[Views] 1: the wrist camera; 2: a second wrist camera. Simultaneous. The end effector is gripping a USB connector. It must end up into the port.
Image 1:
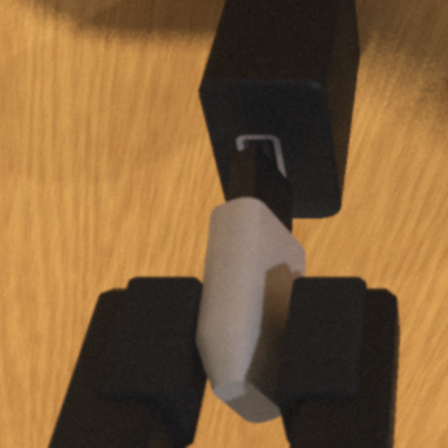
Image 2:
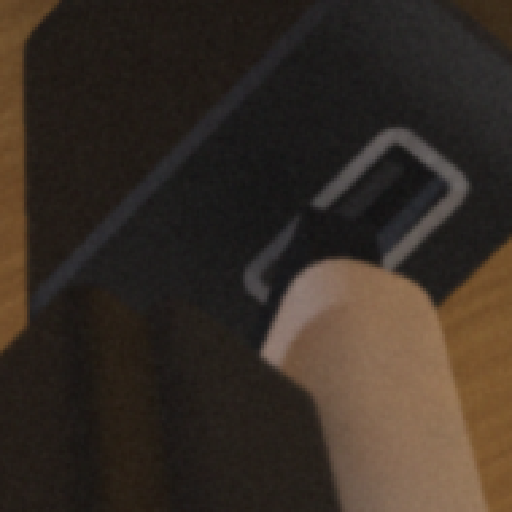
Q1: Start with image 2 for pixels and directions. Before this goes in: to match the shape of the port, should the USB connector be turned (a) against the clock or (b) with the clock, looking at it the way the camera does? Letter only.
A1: b
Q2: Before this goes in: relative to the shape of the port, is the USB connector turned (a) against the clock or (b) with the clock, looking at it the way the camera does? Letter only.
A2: a
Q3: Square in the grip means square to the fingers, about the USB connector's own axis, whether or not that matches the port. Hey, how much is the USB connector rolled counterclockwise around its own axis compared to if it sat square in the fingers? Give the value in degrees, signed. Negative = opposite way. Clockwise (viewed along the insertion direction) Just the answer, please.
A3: +22
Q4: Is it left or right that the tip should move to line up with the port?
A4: Right
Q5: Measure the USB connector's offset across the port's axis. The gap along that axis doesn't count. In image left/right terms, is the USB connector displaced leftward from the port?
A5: Yes
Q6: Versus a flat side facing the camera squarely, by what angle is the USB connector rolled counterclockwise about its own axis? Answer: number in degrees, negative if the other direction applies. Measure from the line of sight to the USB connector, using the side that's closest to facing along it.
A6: -27
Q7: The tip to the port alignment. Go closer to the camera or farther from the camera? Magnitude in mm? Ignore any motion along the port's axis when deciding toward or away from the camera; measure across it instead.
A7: Closer, 0.9 mm
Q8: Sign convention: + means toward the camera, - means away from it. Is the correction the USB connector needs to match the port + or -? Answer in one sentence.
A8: The correction is +.
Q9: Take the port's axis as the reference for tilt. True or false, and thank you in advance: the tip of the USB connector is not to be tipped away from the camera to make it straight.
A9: True
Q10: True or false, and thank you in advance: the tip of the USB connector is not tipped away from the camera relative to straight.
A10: False
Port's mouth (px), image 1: (262, 164)
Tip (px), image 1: (263, 169)
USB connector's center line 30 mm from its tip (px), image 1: (252, 343)
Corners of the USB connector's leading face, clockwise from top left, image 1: (231, 152), (257, 142), (294, 186), (269, 195)
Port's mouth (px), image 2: (354, 233)
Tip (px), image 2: (305, 300)
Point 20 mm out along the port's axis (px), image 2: (418, 434)
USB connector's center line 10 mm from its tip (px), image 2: (316, 389)
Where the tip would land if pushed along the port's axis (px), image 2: (295, 262)
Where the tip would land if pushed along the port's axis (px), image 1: (268, 149)
